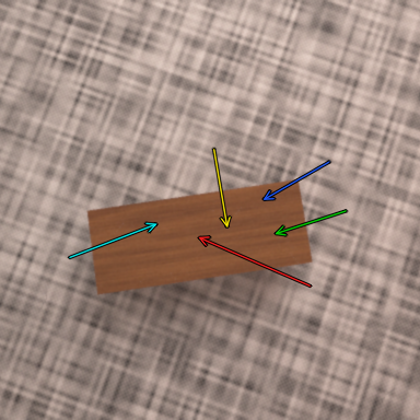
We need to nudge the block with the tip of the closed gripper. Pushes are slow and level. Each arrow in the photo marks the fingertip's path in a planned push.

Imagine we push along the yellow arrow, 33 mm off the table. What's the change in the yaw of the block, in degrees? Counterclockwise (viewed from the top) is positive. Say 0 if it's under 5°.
-25
